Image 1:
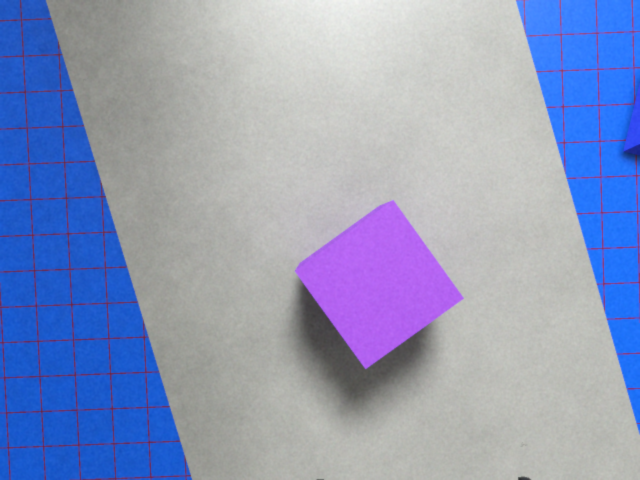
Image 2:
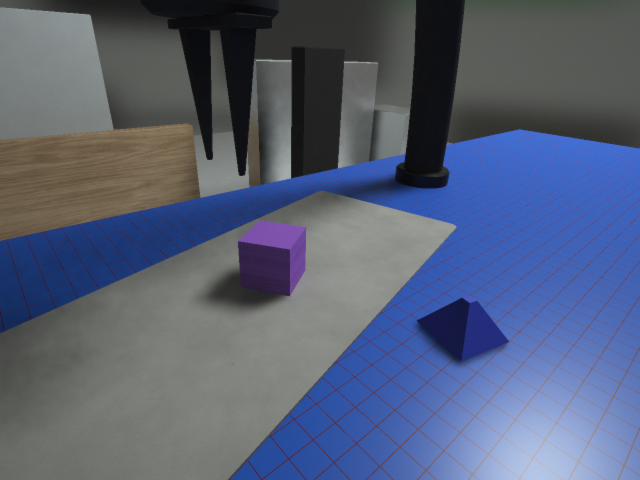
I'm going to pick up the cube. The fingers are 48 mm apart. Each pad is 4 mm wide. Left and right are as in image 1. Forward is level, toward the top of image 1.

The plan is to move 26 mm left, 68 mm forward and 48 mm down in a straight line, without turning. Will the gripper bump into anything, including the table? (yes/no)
no
